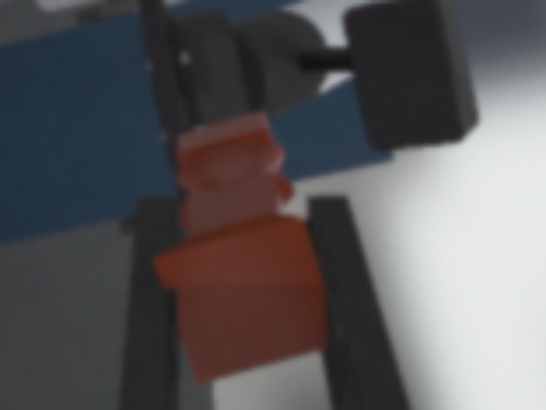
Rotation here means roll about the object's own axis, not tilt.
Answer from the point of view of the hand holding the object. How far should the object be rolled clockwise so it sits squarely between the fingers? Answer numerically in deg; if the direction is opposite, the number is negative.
17
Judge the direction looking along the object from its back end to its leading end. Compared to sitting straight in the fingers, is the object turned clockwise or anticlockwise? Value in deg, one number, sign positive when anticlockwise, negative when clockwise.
17
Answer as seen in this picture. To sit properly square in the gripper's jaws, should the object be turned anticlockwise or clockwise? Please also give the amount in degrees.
clockwise, 17°
